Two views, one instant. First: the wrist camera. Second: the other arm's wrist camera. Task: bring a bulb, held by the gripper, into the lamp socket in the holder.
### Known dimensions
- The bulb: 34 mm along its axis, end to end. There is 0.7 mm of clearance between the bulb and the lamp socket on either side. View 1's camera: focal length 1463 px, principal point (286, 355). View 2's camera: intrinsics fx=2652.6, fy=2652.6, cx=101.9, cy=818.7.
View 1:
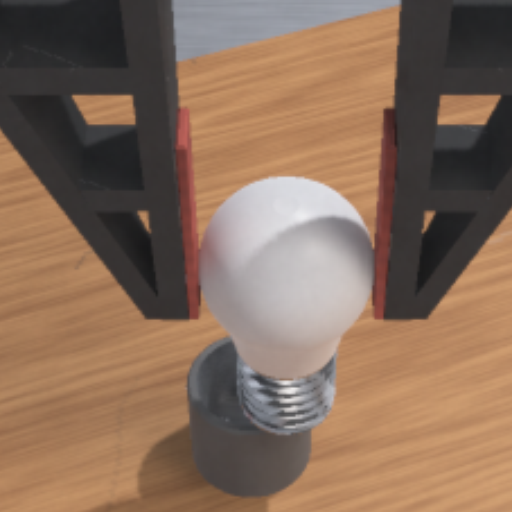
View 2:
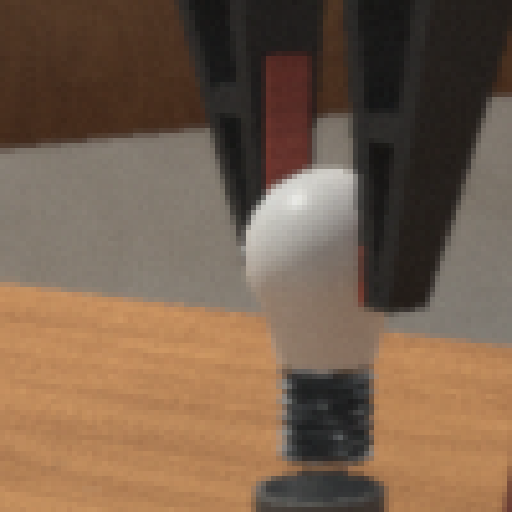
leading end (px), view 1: (286, 397)
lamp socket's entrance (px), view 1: (249, 380)
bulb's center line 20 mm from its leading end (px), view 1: (286, 292)
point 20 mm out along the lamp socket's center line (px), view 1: (246, 276)
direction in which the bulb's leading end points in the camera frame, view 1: [0.00, 0.61, 0.80]
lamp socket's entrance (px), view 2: (319, 486)
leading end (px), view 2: (326, 457)
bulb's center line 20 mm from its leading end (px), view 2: (326, 292)
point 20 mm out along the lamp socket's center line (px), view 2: (318, 319)
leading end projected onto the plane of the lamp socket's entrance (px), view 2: (326, 473)
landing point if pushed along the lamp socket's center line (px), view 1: (286, 407)
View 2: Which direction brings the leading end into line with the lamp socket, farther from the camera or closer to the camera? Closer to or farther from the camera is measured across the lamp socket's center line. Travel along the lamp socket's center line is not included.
closer
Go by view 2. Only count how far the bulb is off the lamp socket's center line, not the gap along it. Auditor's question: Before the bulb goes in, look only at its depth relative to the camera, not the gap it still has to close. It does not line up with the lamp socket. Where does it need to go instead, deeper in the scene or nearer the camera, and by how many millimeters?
Nearer the camera, 6.0 mm
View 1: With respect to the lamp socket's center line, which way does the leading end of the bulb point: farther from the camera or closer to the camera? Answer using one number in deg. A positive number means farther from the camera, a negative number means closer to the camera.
0
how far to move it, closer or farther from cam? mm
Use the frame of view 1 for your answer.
farther, 4.1 mm
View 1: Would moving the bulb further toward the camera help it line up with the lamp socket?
No
